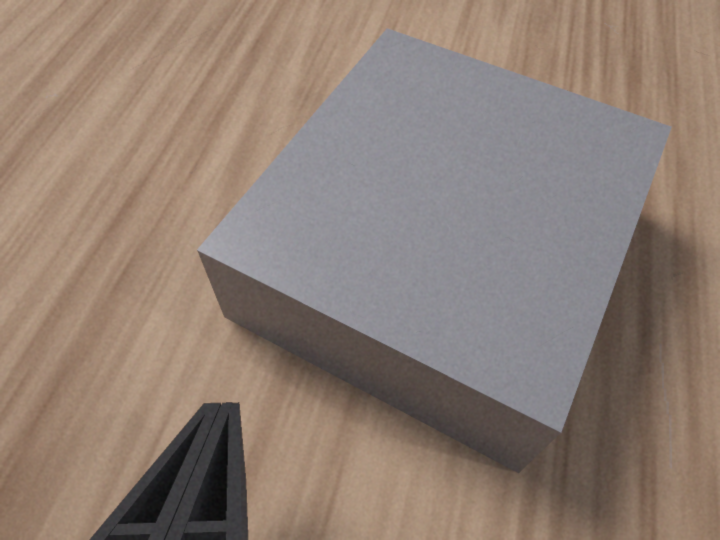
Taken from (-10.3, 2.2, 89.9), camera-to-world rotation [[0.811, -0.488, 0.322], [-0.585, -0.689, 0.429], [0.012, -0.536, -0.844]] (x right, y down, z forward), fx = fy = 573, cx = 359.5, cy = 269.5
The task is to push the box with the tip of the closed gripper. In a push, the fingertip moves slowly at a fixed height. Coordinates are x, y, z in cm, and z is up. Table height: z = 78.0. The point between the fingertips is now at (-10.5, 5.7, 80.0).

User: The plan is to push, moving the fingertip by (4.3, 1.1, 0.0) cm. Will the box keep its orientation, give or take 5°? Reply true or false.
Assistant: true

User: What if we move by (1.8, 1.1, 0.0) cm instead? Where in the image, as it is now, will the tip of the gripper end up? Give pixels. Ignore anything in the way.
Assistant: (281, 338)
